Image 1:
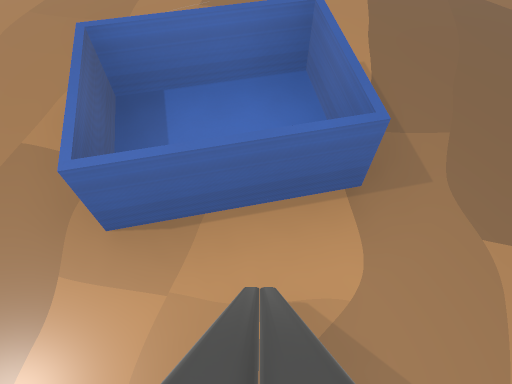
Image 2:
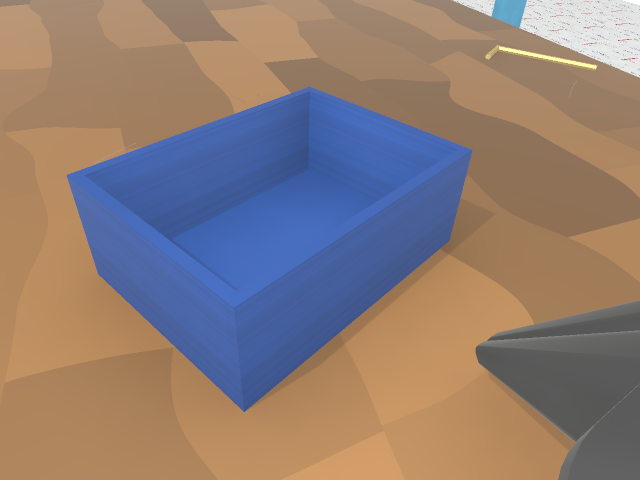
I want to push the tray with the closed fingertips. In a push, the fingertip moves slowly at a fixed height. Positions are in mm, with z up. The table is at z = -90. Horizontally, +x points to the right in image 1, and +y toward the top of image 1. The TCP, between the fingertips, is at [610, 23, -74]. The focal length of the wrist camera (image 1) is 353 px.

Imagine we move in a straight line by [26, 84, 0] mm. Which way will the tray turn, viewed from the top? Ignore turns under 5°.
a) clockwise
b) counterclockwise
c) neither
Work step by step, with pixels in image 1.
The push goes from [259, 292] to [314, 113].
In image 1, it goes mostly up.
The center of mass is at [221, 113].
The push's line passes right of the center of mass.
Pushing up, right of the center of mass, turns it counterclockwise.
Answer: b
